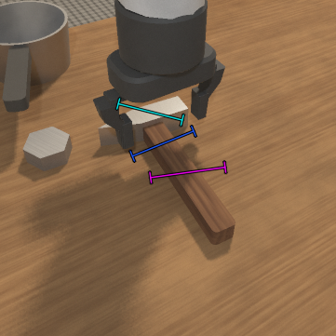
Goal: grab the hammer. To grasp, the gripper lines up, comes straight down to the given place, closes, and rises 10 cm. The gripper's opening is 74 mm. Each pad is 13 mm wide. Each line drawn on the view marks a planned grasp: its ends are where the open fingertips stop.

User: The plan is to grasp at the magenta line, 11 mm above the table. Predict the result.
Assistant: It swings in the fingers, since they grip too far from its center of mass.
